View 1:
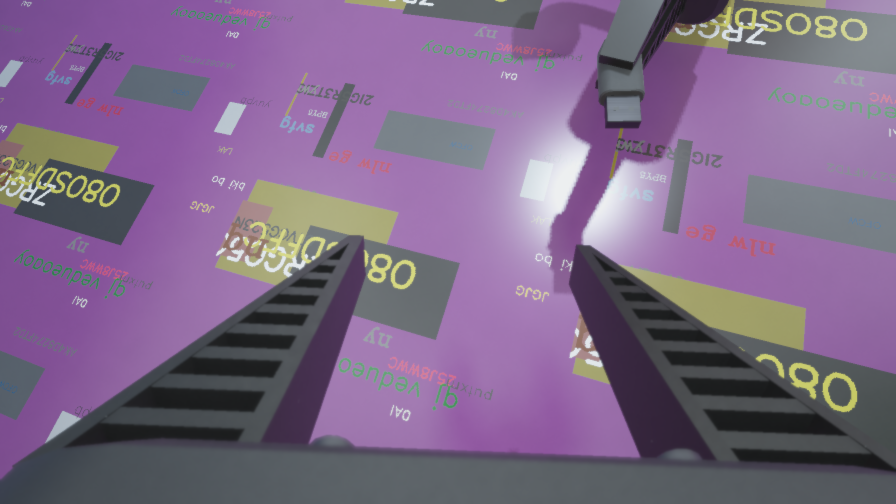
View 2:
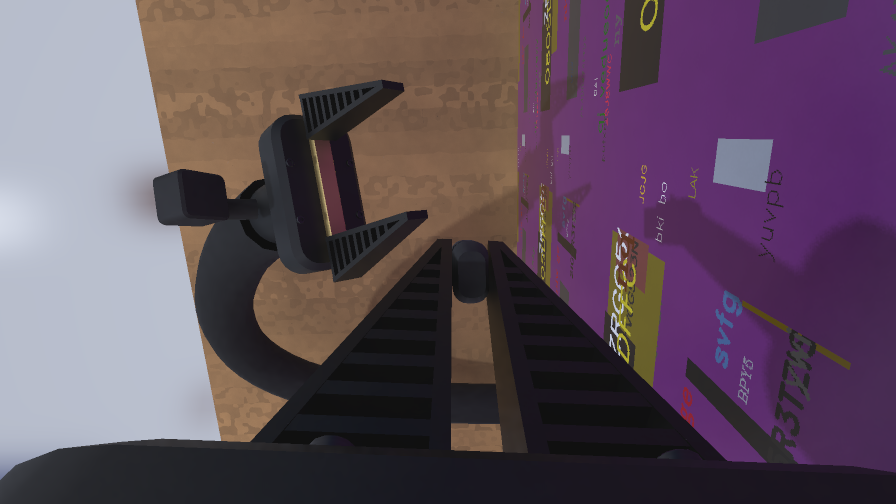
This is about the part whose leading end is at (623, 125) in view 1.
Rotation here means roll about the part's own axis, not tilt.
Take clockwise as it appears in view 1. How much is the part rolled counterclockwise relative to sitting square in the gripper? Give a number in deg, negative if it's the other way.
-4

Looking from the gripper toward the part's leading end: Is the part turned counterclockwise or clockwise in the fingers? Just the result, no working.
Counterclockwise

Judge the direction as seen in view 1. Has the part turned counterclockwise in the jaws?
No
